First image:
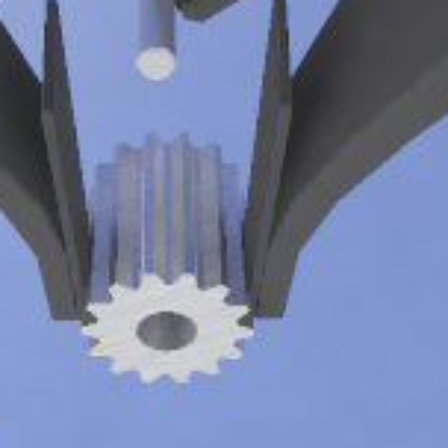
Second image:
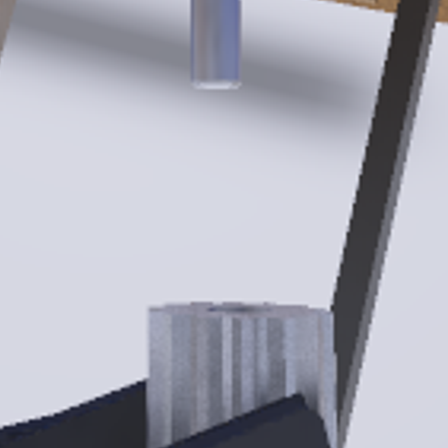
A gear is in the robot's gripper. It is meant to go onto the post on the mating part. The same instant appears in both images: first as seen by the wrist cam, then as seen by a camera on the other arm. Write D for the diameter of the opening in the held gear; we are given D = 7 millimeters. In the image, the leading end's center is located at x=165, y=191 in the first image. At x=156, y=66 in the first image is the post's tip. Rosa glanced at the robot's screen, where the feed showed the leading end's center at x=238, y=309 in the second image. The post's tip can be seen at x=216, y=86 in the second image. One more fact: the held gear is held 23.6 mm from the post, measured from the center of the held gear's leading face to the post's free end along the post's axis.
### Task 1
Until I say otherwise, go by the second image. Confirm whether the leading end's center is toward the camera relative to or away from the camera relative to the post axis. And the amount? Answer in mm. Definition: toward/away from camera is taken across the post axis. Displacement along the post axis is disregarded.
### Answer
0 mm

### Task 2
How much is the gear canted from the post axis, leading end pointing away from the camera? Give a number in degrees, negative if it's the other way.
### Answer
0

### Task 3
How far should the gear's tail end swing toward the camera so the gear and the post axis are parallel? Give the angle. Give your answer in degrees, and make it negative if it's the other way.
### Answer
0
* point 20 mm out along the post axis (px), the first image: x=156, y=161
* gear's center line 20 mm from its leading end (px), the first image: x=166, y=310
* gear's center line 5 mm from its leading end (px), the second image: x=239, y=359
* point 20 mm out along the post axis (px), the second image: x=217, y=273
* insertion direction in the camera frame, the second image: [0.01, -0.98, 0.20]
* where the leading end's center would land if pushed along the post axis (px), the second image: x=236, y=86
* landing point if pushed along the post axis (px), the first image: x=165, y=76

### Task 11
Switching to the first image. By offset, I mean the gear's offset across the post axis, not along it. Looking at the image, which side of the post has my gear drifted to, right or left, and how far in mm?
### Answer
Right, 1 mm
